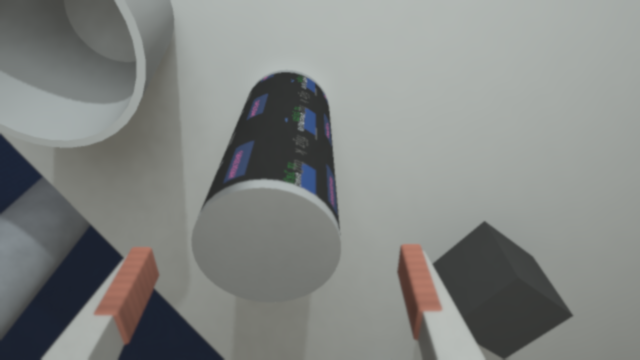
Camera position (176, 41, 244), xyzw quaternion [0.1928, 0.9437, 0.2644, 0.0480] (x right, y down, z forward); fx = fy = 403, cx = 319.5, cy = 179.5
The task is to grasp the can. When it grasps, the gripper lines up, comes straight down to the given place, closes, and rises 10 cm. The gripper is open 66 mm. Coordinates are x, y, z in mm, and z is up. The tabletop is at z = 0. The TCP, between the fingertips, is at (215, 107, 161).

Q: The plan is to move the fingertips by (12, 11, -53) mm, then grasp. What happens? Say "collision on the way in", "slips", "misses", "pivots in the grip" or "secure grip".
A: secure grip

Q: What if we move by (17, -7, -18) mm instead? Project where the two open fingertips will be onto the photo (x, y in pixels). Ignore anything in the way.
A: (115, 221) and (327, 219)

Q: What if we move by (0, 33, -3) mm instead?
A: (219, 326) and (427, 323)

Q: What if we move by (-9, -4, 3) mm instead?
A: (172, 247) and (429, 244)
